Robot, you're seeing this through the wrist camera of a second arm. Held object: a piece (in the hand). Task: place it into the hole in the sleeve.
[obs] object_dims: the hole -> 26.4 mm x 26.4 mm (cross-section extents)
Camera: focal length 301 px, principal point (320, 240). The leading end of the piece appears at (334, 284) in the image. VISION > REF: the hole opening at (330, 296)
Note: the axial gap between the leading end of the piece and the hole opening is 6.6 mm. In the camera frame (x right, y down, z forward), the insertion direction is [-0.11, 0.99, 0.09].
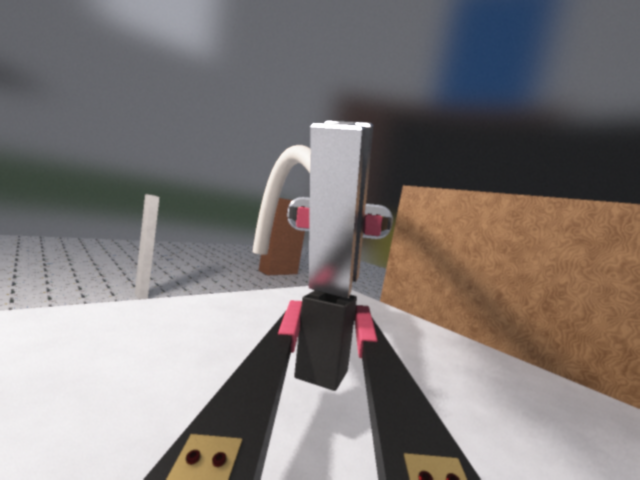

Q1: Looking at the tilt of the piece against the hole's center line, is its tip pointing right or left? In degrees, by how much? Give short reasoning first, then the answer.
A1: Tip at (334, 284)
50 mm back along its center line: (338, 213)
If it were straight, that would be at (343, 208)
The difference has a component of 4.2 px left
At about 1.62 px/mm, that's 4.2 / 1.62 = 2.6 mm
Its rear end leans asin(2.6 / 50) = 3° that way, so its tip points right
Answer: Right, 3°
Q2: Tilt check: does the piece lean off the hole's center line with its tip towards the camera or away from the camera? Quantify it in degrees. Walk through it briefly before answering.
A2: If it were straight, the piece would be seen about 77° from end-on
It's seen about 56° from end-on
Its rear end leans 77 - 56 = 21° towards the camera, so its tip points away from the camera
Answer: Away, 21°
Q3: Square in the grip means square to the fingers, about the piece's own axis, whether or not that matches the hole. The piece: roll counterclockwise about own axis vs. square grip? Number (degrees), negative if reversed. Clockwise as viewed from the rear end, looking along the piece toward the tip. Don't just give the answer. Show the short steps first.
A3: Across its tip, its midline runs from (317, 280) to (351, 288)
Square in the fingers, that would run from (316, 282) to (352, 285)
So it's rolled about 15° clockwise
Answer: -15
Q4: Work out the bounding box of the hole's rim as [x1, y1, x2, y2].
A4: [305, 288, 354, 305]
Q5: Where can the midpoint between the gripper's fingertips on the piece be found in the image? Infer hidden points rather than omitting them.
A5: (338, 221)
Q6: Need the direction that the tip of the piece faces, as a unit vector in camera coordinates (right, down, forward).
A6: [-0.03, 0.90, 0.43]
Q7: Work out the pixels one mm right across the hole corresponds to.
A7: 1.6
